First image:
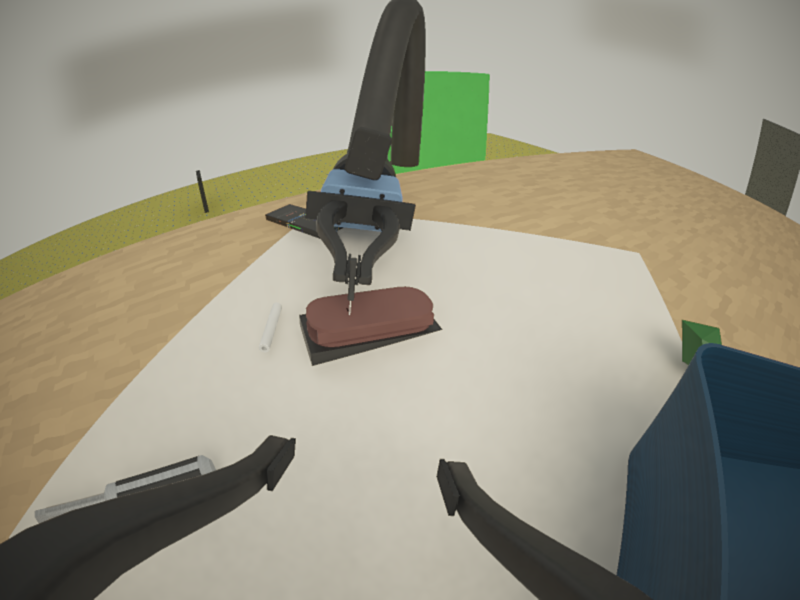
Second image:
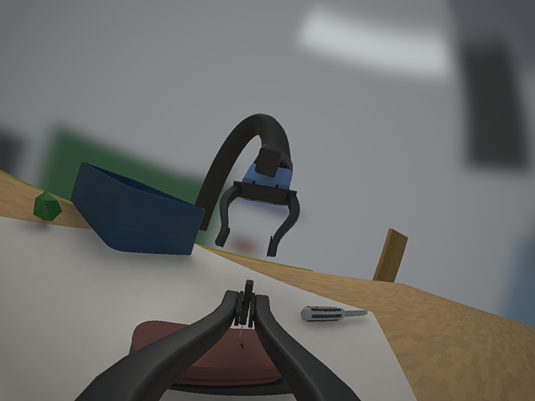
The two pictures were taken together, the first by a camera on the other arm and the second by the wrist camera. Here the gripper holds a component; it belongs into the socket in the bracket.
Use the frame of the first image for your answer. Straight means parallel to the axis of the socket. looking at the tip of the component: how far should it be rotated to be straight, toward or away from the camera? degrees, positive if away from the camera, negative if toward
+5.1°

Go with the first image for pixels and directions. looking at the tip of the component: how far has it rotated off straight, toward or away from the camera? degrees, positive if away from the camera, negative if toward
-5.1°

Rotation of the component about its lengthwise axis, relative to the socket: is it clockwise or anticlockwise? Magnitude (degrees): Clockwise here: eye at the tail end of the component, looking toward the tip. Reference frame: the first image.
Unclear from this view: somewhere between 67.0° clockwise and 8.0° clockwise. A closer look or another angle would help.

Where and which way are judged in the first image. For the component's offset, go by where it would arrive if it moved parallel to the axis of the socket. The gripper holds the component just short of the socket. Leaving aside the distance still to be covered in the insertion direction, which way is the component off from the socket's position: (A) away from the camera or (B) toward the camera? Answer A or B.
B
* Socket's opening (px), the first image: [347, 309]
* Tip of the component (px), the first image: [349, 313]
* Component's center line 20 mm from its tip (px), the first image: [351, 284]
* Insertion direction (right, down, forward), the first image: [-0.09, 0.83, 0.54]
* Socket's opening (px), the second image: [241, 345]
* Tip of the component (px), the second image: [240, 336]
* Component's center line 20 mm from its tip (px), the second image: [245, 307]
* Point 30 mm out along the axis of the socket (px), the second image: [253, 298]
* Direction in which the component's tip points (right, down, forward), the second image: [-0.18, 0.98, 0.06]
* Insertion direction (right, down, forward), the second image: [-0.22, 0.98, -0.04]
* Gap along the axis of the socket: 1.7 mm
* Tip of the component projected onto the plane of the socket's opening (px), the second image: [239, 338]
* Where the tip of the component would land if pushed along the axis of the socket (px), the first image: [349, 315]

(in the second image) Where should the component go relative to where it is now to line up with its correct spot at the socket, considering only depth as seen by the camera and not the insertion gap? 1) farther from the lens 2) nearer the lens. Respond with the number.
2

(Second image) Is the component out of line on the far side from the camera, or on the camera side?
On the far side from the camera, 6.5 mm.

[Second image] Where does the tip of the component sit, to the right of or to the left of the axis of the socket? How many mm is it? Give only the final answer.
2.0 mm left

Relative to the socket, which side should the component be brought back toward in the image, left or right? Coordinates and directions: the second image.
Right
